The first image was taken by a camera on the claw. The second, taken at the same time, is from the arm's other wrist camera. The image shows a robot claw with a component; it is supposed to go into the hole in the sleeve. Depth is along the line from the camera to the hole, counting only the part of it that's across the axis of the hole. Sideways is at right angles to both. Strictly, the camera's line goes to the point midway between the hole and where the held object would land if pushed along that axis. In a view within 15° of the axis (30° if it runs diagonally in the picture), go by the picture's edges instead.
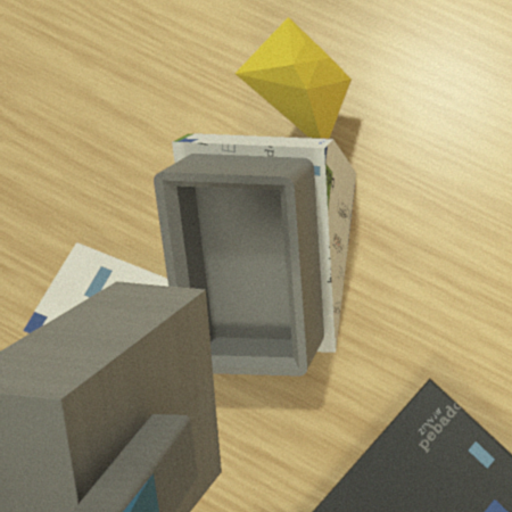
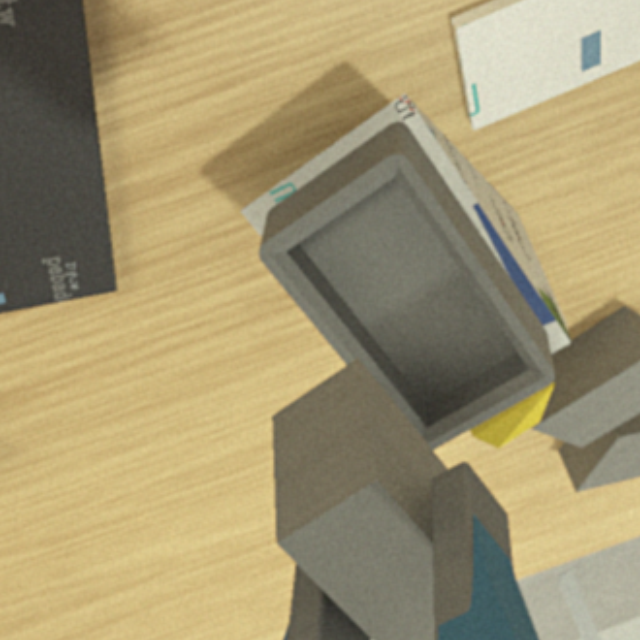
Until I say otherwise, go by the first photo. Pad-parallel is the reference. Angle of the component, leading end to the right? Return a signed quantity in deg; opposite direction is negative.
6

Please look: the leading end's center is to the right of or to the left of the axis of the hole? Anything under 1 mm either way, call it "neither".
Right

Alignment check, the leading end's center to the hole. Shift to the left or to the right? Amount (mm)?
Left, 3 mm

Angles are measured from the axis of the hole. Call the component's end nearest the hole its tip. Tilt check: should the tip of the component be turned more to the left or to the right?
left

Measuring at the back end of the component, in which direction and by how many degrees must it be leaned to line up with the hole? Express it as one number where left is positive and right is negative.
-6°

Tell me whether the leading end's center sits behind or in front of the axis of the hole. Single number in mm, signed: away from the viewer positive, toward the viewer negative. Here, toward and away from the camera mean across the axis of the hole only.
-4

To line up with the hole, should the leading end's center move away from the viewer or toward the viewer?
Away
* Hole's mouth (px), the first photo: [234, 279]
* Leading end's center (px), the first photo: [171, 380]
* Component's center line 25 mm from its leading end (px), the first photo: [53, 487]
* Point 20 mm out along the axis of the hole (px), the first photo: [191, 326]
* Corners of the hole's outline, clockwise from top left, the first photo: [172, 188], [277, 192], [290, 362], [195, 359]
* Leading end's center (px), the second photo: [385, 469]
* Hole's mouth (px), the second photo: [412, 317]
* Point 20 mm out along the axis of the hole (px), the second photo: [412, 379]
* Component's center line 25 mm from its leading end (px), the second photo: [403, 577]
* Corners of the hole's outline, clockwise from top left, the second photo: [284, 256], [394, 181], [530, 374], [427, 433]
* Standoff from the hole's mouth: 38 mm
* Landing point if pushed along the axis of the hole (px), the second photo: [389, 338]
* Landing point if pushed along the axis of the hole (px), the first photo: [258, 276]
